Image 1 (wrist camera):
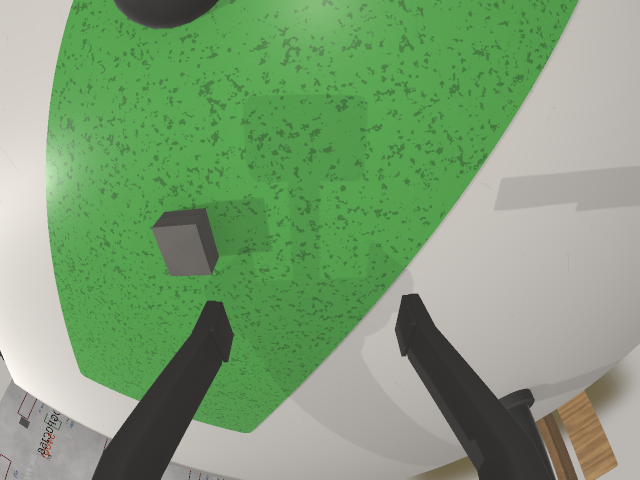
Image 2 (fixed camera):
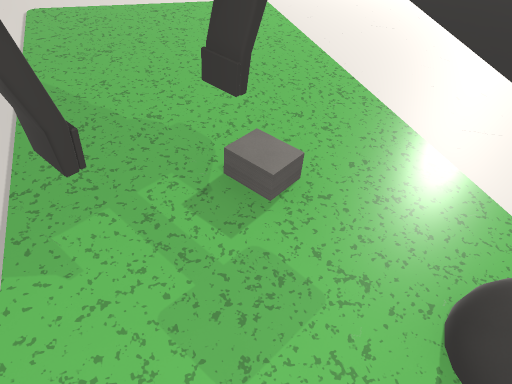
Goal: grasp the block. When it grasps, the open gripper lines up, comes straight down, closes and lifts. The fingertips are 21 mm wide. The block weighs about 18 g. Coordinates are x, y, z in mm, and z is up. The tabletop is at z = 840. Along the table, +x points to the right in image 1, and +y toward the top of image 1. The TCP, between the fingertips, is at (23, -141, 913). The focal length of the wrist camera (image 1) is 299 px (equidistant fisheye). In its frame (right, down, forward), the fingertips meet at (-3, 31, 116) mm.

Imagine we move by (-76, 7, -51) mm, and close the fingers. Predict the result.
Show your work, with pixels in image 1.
Open fingertips: (127, 238) and (233, 233)
Their height above the table: 22 mm
Way in: clear.
Between the pads: nothing. They close 3 mm short of it.
Answer: The fingers miss it, and close on air.
